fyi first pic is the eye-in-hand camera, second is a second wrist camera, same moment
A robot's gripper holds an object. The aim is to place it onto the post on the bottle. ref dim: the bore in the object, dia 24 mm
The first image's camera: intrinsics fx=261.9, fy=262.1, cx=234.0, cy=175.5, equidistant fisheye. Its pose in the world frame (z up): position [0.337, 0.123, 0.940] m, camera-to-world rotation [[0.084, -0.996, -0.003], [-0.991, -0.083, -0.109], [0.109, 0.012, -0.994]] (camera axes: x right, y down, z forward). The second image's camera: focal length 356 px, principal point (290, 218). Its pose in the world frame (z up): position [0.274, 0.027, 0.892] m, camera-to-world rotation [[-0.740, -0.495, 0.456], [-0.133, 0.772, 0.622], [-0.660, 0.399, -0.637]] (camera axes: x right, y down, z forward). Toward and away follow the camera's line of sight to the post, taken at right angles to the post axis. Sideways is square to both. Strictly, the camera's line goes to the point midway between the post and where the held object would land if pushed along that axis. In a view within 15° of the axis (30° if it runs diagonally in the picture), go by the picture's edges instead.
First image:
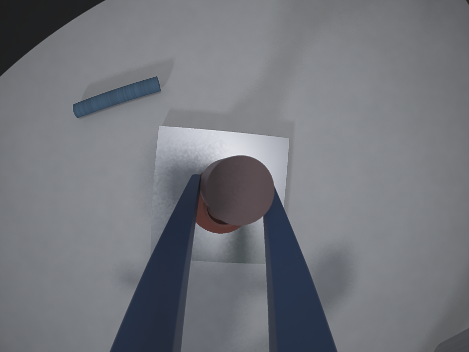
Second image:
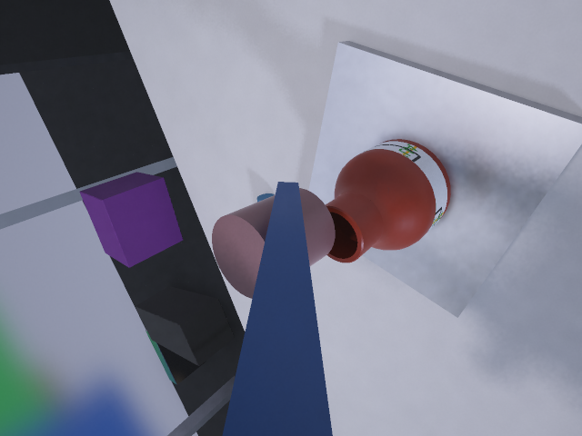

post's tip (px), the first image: (224, 207)
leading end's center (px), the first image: (227, 186)
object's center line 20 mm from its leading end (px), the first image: (235, 188)
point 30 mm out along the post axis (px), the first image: (229, 216)
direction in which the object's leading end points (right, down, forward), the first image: [-0.21, -0.02, 0.98]
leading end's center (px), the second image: (303, 224)
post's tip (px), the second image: (335, 235)
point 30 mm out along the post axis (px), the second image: (279, 276)
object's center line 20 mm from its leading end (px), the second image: (266, 244)
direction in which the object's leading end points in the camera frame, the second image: [0.64, -0.32, 0.70]
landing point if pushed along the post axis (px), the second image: (310, 219)
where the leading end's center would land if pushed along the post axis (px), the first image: (226, 185)
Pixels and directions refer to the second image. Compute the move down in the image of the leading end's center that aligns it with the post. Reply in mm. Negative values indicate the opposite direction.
+10.1
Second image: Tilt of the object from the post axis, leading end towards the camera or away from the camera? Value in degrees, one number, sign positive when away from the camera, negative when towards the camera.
+5
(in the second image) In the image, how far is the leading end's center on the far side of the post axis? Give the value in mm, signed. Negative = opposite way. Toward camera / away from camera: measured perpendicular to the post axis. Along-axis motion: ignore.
+6.0
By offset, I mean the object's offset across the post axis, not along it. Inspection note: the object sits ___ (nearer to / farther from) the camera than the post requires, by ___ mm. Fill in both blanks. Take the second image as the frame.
Farther from, 6.0 mm
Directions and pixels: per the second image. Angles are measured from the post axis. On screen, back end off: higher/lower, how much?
Higher, 3°
